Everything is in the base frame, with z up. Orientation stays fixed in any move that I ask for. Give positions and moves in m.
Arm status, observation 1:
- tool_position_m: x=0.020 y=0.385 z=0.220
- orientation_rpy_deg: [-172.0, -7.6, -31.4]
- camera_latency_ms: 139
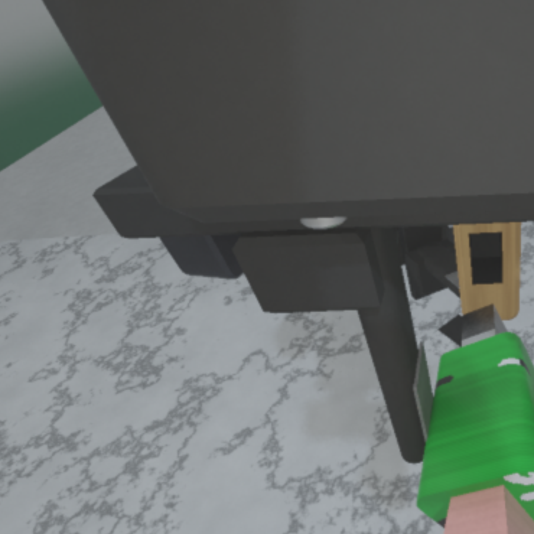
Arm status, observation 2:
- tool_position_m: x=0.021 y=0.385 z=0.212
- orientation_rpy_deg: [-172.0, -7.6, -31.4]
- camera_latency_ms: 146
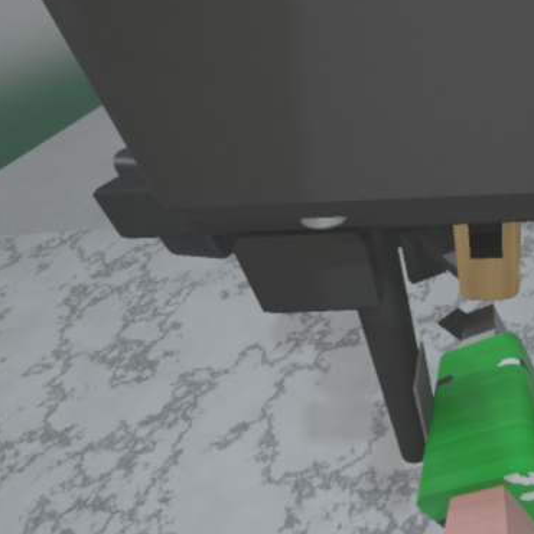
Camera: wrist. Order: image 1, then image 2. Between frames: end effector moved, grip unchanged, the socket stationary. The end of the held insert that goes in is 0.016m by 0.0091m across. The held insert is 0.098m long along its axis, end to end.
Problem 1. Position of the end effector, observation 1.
x=0.020 y=0.385 z=0.220
